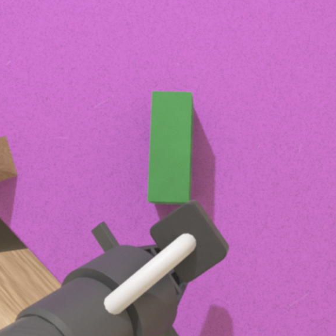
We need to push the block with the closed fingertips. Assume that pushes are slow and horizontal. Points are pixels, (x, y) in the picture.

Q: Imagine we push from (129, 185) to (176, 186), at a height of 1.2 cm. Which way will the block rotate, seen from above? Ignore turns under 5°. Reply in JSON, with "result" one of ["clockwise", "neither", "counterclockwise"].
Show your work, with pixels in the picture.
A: In the picture, it goes mostly right.
The center of mass is at (172, 150).
The push's line passes below the center of mass.
Pushing right, below the center of mass, turns it counterclockwise.
Answer: {"result": "counterclockwise"}
